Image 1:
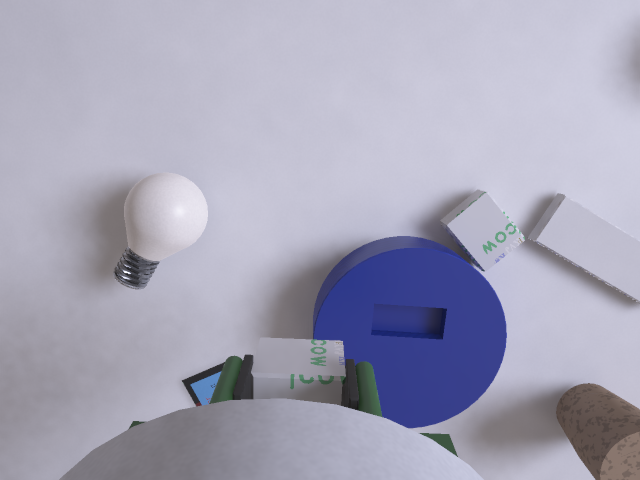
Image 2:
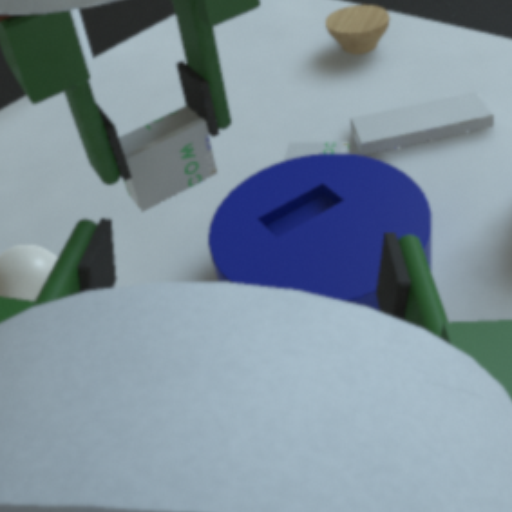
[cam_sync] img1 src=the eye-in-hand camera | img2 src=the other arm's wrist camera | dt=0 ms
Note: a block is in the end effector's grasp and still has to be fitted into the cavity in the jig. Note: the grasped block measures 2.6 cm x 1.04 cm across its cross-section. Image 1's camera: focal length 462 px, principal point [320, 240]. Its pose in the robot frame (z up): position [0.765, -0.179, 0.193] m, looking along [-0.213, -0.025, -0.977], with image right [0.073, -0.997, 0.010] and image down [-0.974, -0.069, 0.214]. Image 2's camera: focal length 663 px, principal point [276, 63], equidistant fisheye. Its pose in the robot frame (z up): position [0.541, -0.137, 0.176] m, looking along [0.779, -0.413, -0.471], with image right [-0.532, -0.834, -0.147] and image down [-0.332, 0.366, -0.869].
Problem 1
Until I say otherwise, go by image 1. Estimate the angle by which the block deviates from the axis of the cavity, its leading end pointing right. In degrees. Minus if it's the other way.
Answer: 2
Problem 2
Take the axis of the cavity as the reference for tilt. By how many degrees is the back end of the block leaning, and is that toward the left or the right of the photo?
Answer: 2°, toward the left.
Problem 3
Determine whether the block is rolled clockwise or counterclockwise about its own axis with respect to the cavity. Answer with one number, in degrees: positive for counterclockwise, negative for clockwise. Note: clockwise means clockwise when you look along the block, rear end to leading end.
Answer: 2
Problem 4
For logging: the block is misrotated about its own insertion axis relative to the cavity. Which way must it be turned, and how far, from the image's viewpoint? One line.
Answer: clockwise 2 degrees
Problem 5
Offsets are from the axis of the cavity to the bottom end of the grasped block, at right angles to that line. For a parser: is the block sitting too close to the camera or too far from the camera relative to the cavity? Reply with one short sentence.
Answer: It is too close to the camera.
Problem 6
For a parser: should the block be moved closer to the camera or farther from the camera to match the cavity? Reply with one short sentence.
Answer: It should be moved farther from the camera.
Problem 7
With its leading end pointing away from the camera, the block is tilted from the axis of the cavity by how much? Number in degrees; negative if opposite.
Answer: -3
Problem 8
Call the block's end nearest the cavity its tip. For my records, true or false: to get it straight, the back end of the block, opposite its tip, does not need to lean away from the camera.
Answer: True
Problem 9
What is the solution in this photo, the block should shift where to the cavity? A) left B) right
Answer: B
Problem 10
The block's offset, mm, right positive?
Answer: -39 mm
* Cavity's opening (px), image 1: [408, 321]
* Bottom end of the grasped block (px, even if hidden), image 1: [301, 352]
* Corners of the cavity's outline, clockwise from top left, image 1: [374, 303], [447, 308], [442, 339], [370, 335]
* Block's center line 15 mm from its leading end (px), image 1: [298, 378]
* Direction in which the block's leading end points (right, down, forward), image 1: [0.00, -0.28, 0.96]
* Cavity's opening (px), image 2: [300, 209]
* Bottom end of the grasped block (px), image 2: [173, 185]
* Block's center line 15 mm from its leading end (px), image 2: [162, 147]
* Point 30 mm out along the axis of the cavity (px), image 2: [289, 140]
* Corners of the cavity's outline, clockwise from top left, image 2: [256, 218], [322, 183], [344, 200], [276, 238]
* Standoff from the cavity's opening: 34 mm
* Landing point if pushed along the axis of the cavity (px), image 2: [197, 263]
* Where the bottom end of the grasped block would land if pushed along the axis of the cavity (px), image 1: [303, 313]
